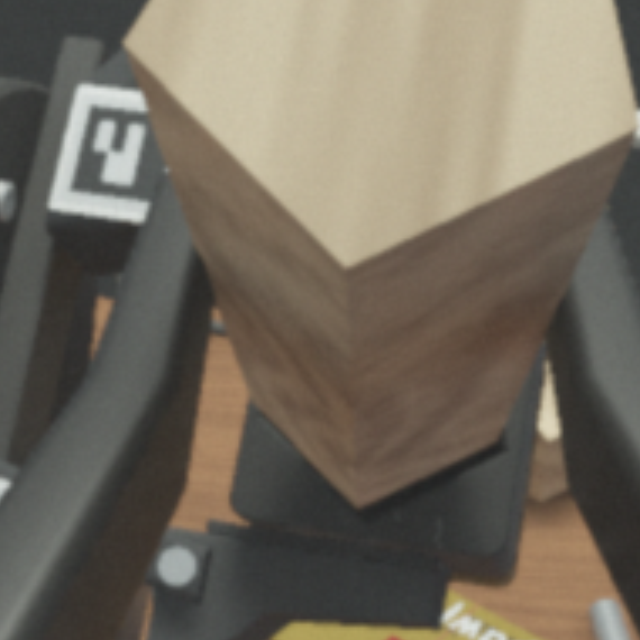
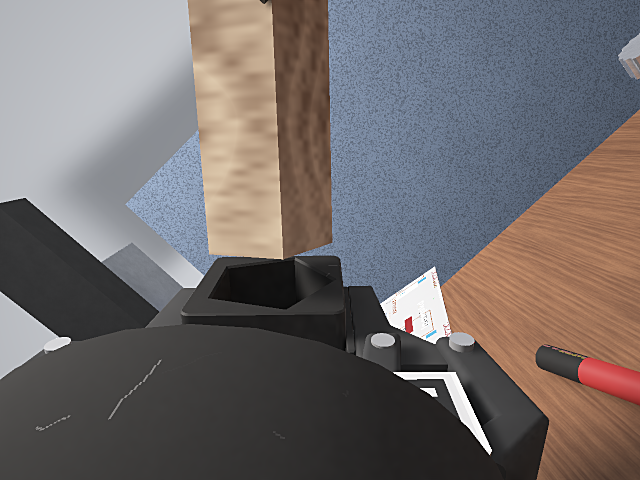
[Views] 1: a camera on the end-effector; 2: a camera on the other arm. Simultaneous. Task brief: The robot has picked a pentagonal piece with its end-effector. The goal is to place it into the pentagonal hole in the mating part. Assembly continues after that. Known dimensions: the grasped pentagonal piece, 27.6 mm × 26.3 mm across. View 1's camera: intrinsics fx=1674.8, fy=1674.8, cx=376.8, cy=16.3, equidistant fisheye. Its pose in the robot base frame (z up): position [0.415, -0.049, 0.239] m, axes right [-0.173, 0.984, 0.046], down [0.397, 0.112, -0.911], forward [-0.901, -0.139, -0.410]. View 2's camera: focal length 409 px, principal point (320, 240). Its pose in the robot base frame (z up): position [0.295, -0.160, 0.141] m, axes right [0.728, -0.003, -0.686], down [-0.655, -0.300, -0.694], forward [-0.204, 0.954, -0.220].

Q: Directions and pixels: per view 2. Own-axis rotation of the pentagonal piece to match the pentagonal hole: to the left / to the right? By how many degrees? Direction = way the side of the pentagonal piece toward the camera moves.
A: 0.0 deg
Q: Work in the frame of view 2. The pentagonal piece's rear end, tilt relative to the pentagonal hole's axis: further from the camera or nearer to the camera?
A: further
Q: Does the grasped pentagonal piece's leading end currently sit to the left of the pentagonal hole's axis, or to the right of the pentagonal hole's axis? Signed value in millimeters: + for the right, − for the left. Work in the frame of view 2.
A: 0.2
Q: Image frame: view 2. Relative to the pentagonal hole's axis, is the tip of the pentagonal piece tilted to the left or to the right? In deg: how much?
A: left, 0.5 deg
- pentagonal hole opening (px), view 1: (388, 395)
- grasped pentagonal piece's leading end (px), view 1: (380, 381)
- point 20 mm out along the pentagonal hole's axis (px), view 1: (370, 358)
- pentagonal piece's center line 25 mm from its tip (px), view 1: (381, 331)
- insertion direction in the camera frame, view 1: [0.10, 0.41, 0.91]
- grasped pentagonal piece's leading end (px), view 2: (269, 244)
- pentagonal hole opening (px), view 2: (271, 279)
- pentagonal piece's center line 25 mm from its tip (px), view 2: (263, 132)
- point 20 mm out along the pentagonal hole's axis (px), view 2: (266, 197)
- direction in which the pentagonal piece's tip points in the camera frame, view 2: [0.02, 0.98, 0.21]
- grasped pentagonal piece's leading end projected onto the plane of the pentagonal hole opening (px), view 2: (271, 279)
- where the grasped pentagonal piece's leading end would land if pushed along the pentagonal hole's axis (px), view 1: (387, 397)
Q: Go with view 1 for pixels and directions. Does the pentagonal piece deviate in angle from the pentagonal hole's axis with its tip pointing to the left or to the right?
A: left
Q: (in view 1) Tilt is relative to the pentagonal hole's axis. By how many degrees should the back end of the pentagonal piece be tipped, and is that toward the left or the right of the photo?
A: 6.1°, toward the left.
